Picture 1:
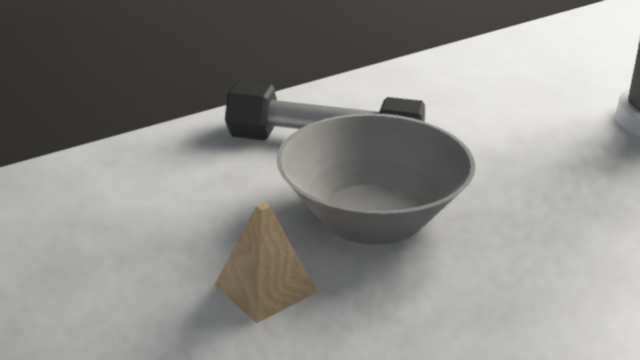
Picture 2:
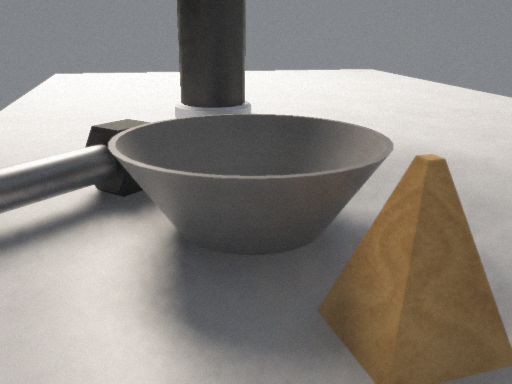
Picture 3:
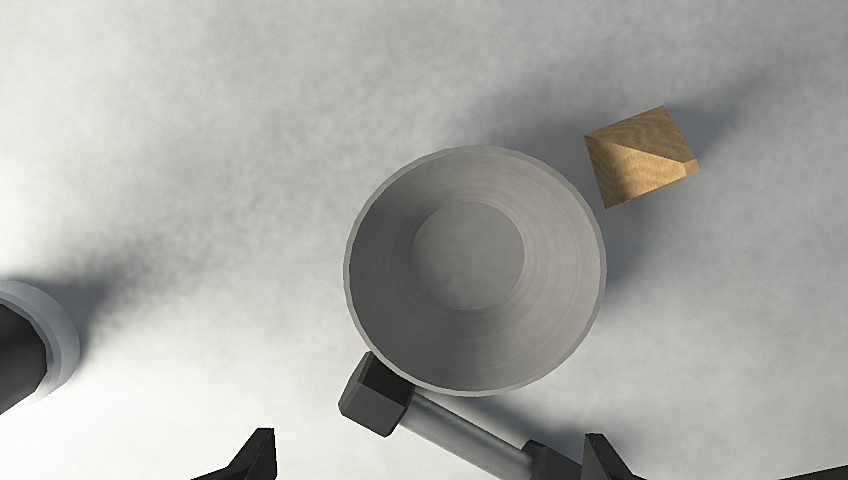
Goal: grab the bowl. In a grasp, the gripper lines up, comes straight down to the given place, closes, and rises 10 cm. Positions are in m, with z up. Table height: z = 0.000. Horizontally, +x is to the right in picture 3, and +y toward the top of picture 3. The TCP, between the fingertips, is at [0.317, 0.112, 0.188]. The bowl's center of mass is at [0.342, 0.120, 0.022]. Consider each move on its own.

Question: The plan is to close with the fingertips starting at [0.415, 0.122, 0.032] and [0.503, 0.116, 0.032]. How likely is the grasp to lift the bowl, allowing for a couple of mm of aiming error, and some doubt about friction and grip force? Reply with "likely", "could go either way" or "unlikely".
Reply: unlikely

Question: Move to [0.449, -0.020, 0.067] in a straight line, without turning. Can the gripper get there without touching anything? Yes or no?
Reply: Yes

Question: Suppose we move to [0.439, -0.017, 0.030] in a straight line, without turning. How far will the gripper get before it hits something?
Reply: About 0.229 m
